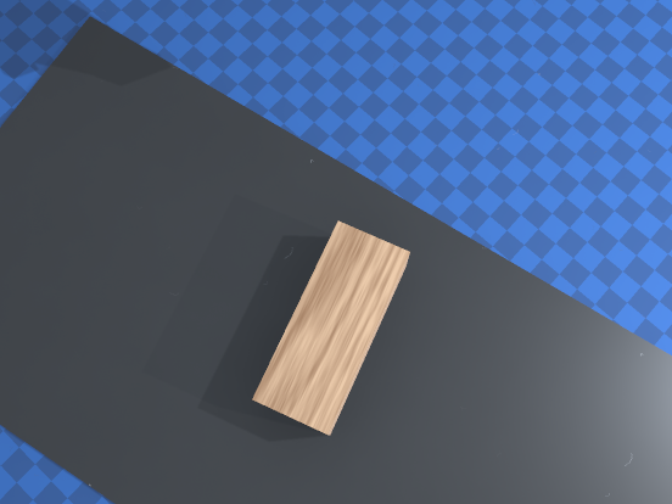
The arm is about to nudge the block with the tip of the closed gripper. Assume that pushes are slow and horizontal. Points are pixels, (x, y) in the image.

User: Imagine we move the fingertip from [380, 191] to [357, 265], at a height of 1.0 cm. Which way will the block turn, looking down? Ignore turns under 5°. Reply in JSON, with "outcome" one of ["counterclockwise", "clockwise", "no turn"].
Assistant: {"outcome": "no turn"}
